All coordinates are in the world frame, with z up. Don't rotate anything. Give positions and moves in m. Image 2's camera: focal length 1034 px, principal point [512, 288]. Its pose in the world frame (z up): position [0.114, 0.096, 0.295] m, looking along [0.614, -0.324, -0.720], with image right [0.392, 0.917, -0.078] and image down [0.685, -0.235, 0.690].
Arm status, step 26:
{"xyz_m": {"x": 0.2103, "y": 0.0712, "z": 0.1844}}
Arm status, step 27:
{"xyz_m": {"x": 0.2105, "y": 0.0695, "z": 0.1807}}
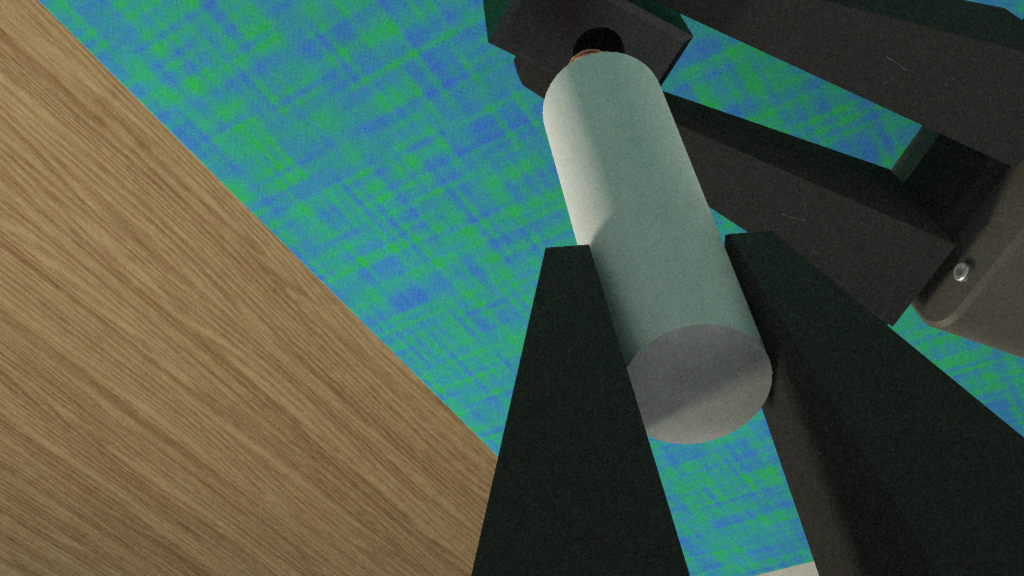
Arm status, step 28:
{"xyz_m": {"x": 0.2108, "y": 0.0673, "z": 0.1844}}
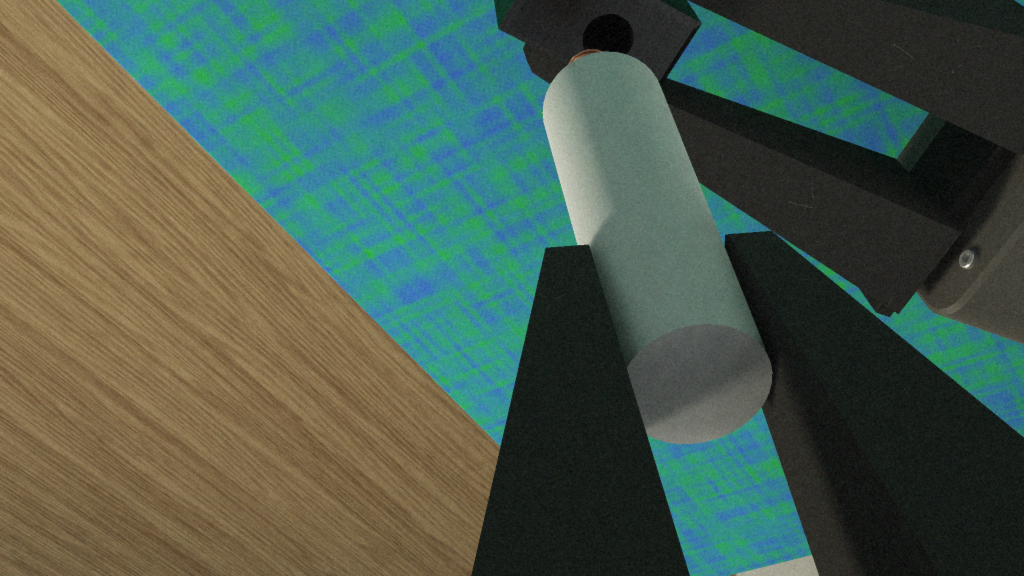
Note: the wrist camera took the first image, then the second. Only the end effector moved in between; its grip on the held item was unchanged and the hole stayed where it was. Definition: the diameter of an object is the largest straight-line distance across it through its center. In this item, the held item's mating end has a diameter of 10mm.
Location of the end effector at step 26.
{"x": 0.2103, "y": 0.0712, "z": 0.1844}

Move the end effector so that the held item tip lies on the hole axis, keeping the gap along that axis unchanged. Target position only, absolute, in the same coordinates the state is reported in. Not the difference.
{"x": 0.2135, "y": 0.0730, "z": 0.1836}
